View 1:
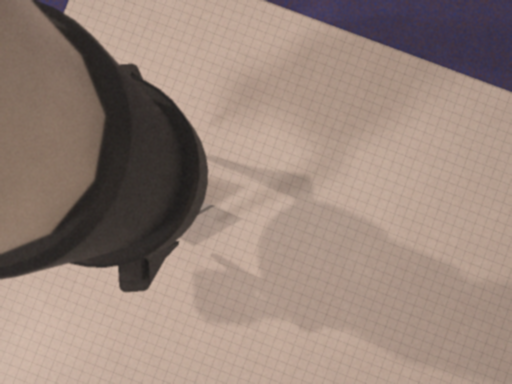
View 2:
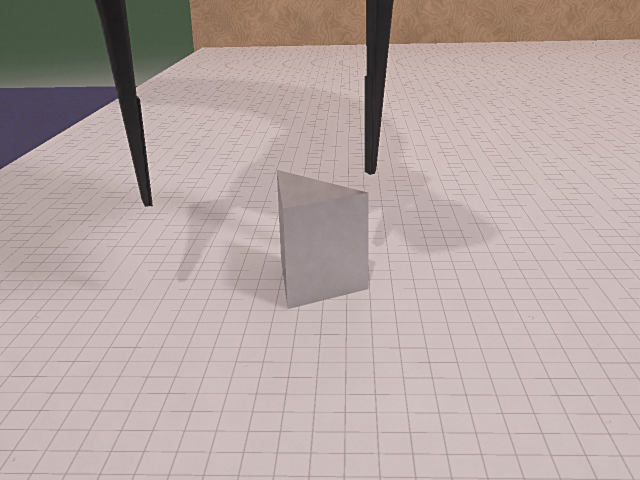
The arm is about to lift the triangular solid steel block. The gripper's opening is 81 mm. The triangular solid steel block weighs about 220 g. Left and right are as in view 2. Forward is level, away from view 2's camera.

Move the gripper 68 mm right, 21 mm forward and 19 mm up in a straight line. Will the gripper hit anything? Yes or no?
No
